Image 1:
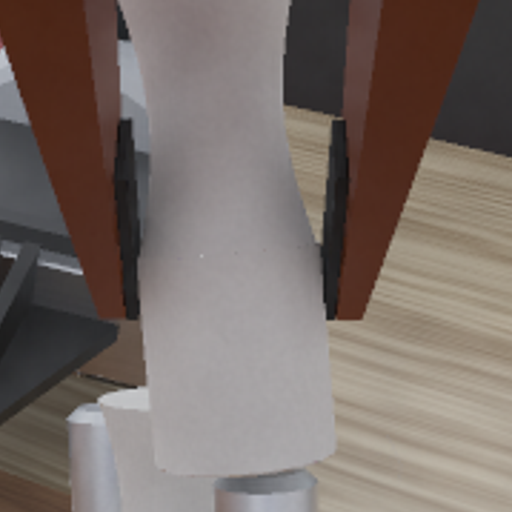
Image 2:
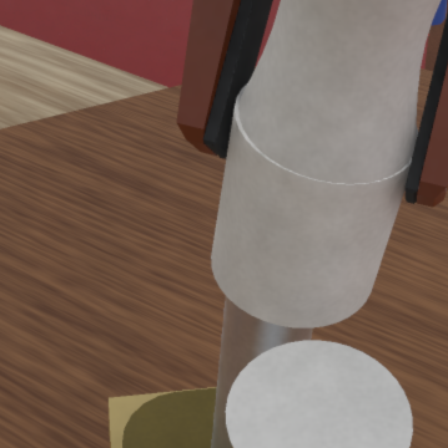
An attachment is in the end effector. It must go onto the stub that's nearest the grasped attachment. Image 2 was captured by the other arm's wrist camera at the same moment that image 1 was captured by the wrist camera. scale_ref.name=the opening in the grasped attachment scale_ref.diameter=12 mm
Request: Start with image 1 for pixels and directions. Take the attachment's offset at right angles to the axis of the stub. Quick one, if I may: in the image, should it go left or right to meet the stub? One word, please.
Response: right
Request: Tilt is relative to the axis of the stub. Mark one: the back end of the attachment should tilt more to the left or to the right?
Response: right
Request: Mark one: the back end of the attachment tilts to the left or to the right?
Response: left
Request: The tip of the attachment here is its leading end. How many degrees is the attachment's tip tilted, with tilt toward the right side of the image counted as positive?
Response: 3°
